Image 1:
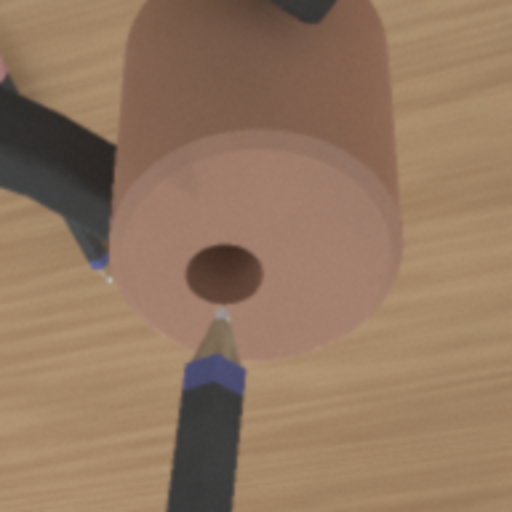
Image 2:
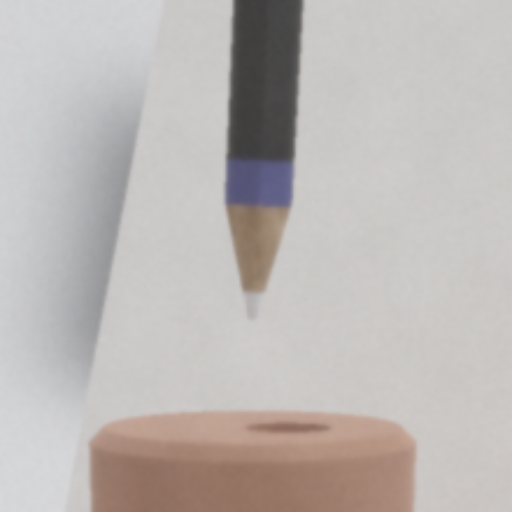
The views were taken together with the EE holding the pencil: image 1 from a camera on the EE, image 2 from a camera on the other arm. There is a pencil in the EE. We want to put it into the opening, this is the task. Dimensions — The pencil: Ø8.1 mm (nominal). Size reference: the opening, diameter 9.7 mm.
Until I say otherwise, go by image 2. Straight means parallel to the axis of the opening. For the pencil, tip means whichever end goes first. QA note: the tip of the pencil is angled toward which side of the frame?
Left

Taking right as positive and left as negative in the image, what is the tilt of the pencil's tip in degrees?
-3°

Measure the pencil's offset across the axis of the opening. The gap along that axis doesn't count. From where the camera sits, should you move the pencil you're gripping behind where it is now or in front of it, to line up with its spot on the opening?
Behind

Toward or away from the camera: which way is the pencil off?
Toward the camera

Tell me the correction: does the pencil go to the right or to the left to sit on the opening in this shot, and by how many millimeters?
To the right, 3.9 millimeters

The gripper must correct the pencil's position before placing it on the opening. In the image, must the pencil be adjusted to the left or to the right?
To the right

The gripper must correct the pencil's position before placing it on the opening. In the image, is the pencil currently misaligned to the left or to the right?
To the left

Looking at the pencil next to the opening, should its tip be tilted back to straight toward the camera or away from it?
Its tip should be tilted back toward the camera.

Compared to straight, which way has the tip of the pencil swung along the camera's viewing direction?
Away from the camera
